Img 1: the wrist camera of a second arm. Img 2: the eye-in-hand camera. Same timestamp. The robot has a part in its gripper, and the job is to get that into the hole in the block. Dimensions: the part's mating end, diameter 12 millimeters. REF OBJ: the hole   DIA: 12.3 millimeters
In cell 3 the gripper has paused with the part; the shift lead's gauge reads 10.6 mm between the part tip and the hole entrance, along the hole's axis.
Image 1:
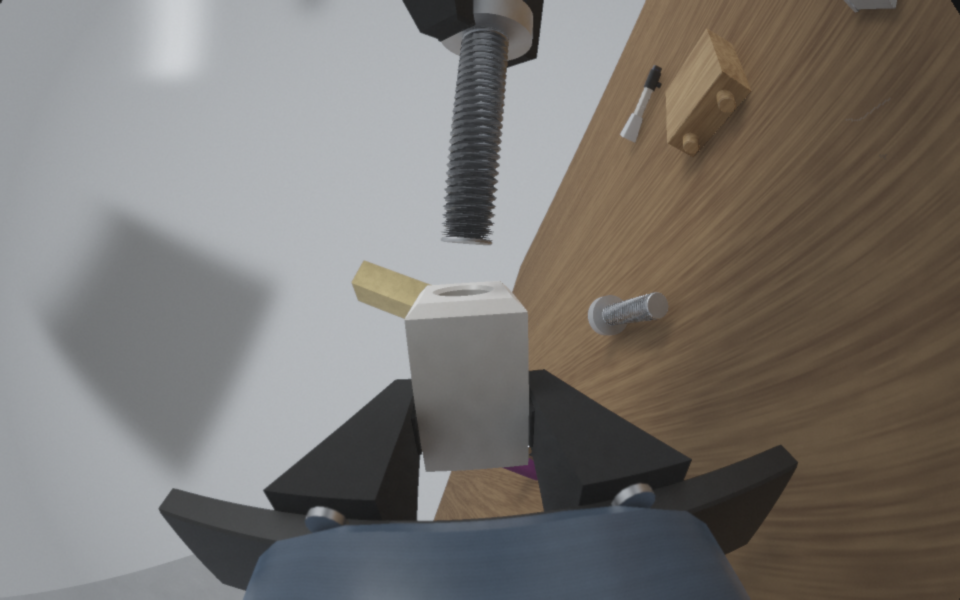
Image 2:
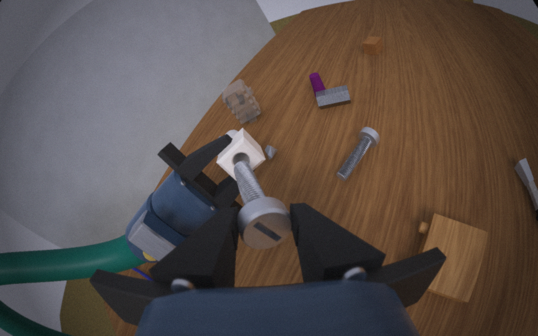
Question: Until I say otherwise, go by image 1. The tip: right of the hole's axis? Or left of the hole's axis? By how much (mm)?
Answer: Right, 1.3 mm
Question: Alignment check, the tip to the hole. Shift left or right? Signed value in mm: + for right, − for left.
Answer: -1.3
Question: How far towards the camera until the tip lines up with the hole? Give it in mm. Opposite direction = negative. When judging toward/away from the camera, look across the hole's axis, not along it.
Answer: -0.9
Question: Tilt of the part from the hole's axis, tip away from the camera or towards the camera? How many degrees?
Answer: Towards, 4°
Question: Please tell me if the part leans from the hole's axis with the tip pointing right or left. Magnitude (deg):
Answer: Left, 8°
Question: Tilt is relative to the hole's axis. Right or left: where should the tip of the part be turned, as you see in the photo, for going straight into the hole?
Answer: right
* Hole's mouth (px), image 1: (463, 290)
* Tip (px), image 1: (466, 243)
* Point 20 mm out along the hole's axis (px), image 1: (457, 201)
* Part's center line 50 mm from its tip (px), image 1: (484, 46)
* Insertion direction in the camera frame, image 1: [0.06, 0.97, 0.22]
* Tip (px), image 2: (242, 168)
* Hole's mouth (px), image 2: (241, 161)
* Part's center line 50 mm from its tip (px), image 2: (261, 215)
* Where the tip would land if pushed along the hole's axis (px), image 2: (241, 163)
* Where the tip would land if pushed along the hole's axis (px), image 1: (469, 290)
